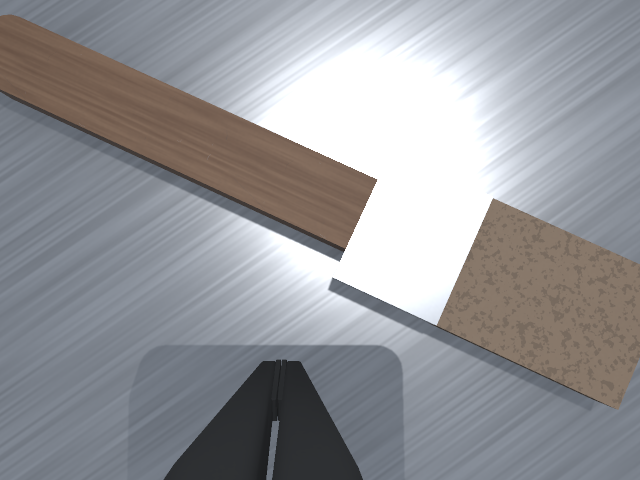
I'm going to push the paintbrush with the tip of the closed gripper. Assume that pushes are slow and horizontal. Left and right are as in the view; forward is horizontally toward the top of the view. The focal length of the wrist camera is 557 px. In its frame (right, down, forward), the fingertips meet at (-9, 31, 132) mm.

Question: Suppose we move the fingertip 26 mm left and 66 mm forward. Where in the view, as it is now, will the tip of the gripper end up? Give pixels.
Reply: (179, 99)

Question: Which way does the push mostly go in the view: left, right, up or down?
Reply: up

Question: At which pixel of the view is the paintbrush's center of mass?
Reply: (344, 210)

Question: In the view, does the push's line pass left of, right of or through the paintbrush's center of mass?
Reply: Left of it

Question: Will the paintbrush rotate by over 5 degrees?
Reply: Yes.
